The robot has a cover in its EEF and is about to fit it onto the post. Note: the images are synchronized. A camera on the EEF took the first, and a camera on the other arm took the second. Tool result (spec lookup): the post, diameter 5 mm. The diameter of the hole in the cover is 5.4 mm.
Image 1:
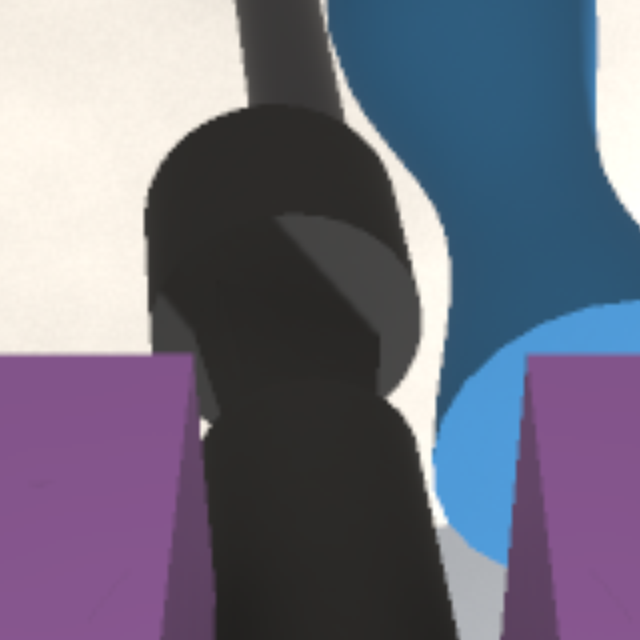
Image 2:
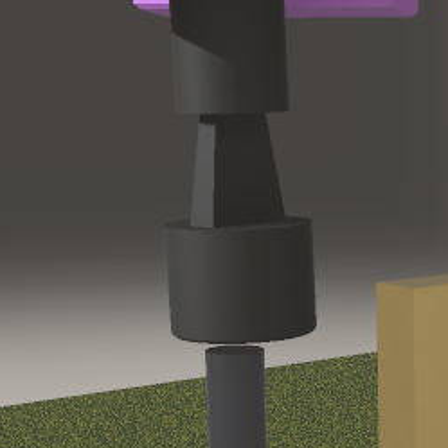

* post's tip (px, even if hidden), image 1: (311, 202)
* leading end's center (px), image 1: (270, 217)
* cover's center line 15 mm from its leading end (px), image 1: (298, 409)
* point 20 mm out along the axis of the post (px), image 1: (355, 456)
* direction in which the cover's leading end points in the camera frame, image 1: [-0.12, -0.74, 0.66]
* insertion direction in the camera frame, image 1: [-0.11, -0.73, 0.67]
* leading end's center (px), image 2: (244, 332)
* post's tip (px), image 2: (234, 349)
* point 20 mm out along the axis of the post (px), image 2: (226, 114)
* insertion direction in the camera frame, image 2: [0.00, 0.98, 0.22]
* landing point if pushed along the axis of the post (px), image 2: (245, 345)
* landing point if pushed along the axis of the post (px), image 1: (268, 205)
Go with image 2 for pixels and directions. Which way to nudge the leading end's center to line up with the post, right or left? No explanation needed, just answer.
left
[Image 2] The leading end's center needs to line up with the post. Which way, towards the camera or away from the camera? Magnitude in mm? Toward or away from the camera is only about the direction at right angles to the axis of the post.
2 mm towards
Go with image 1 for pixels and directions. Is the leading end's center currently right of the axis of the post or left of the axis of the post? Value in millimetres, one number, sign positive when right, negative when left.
-2
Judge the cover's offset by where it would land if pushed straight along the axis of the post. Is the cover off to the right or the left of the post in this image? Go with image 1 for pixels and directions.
The left
